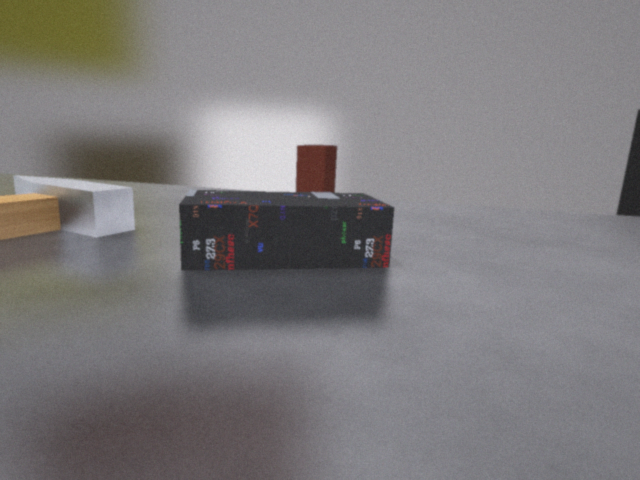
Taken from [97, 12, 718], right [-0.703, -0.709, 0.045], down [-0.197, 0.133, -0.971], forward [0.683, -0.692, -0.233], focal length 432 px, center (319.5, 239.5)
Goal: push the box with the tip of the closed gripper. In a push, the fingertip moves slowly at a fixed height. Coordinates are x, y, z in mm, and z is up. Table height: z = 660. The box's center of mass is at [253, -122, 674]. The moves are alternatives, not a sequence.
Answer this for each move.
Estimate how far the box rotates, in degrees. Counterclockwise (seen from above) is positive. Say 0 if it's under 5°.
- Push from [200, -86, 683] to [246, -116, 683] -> 0
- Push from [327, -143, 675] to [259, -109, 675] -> 40
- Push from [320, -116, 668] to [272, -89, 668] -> 35
